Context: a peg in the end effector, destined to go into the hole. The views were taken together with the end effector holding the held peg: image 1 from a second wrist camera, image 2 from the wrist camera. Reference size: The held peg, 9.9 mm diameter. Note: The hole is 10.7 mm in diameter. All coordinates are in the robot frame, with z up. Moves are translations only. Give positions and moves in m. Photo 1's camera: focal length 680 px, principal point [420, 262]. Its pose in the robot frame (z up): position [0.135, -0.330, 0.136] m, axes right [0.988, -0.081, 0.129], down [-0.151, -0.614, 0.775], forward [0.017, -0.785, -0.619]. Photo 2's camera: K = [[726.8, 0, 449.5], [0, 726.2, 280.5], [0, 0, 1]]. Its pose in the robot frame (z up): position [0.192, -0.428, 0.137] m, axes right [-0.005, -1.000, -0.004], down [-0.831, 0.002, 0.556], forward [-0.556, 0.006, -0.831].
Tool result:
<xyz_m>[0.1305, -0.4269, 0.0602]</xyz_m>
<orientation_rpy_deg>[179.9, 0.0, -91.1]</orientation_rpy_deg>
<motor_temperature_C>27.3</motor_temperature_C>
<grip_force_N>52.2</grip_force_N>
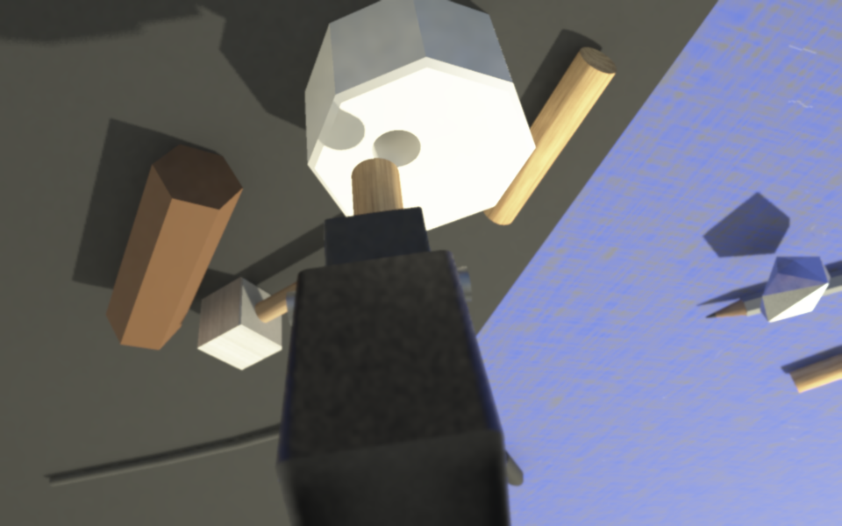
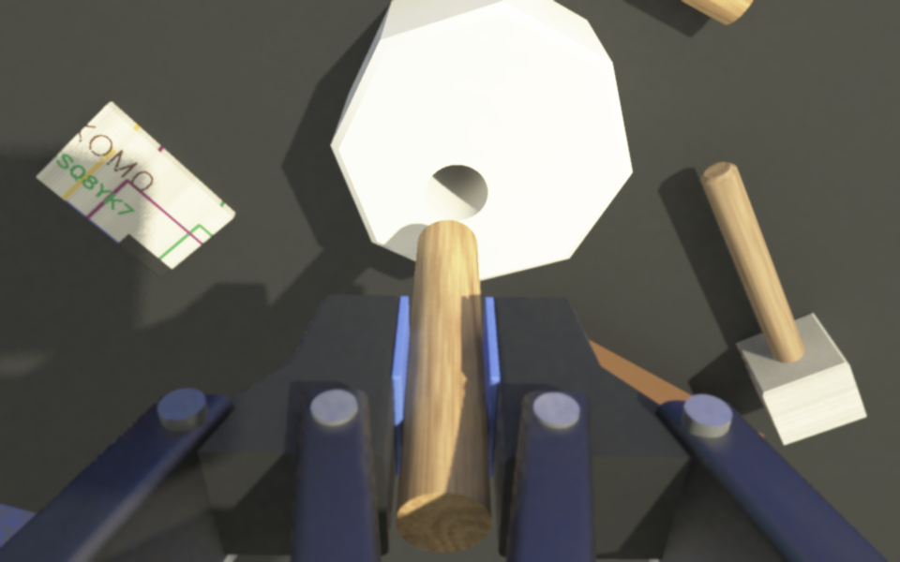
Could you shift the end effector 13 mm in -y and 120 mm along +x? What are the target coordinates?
[0.2505, -0.4399, 0.0602]
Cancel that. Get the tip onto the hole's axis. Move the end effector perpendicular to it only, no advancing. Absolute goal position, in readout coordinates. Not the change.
[0.1356, -0.4285, 0.0602]
